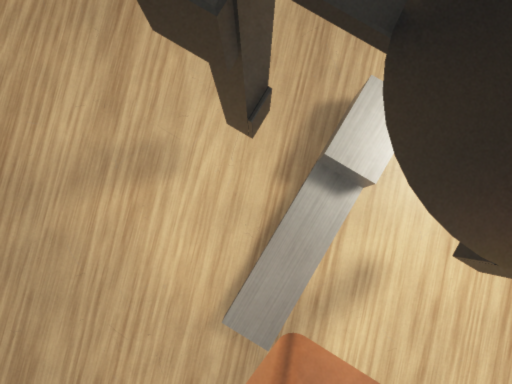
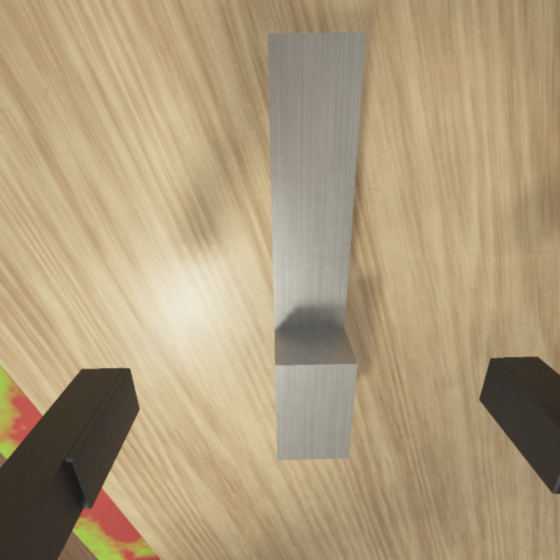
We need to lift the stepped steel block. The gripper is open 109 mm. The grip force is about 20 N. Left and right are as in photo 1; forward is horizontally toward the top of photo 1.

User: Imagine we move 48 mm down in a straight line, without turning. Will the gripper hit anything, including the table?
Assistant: No
